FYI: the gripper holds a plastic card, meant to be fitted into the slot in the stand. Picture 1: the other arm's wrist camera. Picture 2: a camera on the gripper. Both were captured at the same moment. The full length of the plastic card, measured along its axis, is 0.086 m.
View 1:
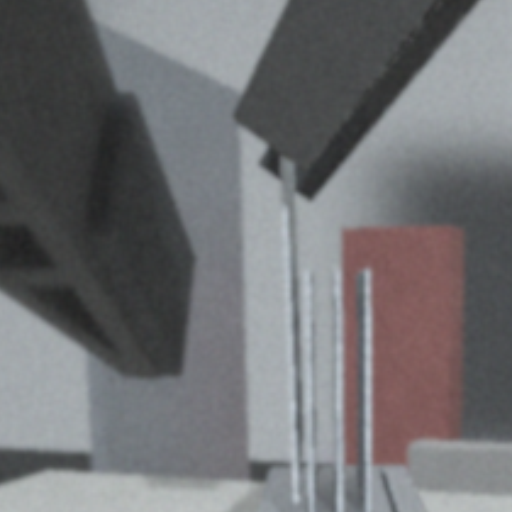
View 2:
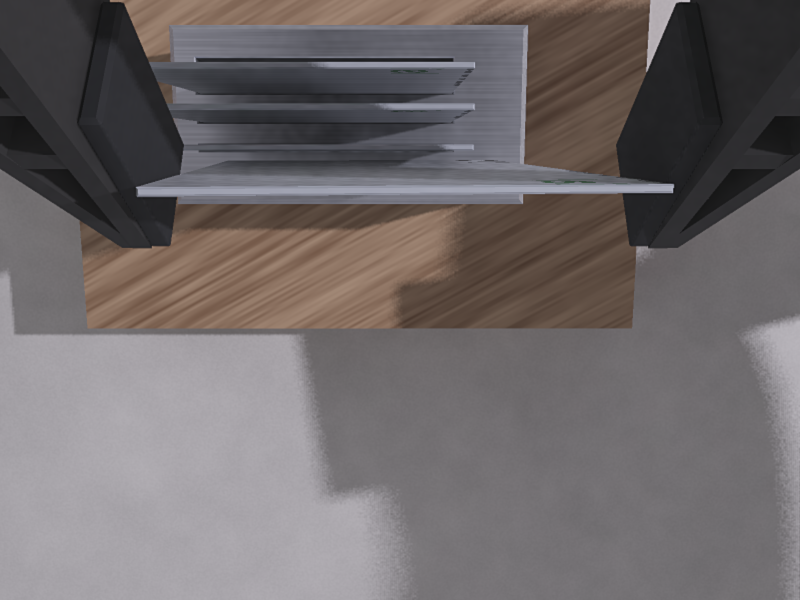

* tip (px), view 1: (299, 464)
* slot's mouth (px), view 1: (388, 490)
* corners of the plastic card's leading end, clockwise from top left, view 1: (299, 434), (303, 434), (298, 501), (294, 501)
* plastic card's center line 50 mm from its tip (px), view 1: (290, 240)
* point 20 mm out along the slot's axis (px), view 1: (388, 407)
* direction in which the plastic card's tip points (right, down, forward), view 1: [0.00, 0.96, 0.27]
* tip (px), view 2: (362, 162)
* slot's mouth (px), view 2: (324, 61)
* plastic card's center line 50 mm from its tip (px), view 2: (383, 173)
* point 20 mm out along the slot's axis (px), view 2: (314, 49)
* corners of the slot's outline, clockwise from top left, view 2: (200, 57), (448, 57), (448, 64), (200, 64)
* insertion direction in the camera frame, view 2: [0.00, -0.19, 0.98]
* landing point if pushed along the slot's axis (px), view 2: (364, 161)
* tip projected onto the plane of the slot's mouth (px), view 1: (299, 499)
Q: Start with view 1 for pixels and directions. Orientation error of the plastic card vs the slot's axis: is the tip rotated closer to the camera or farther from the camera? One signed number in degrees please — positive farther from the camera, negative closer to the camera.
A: 6
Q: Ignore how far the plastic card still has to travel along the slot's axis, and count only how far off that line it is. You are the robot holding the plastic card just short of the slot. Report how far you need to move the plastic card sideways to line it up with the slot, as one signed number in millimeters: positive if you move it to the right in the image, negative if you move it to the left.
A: +20.7 mm
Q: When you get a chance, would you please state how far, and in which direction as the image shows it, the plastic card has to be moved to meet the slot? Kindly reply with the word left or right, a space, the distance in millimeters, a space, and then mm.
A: right 20.7 mm
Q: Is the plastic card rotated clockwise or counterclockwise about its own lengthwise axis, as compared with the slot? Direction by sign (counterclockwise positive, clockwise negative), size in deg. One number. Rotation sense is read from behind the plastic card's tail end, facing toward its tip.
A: 0
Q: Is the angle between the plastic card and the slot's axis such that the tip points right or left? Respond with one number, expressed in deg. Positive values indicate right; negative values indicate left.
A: 1
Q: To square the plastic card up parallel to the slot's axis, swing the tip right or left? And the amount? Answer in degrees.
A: left, 1°
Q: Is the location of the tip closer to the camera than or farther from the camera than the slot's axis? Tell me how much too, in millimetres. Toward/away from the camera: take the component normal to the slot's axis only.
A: closer, 8.5 mm
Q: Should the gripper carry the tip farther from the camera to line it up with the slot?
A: yes
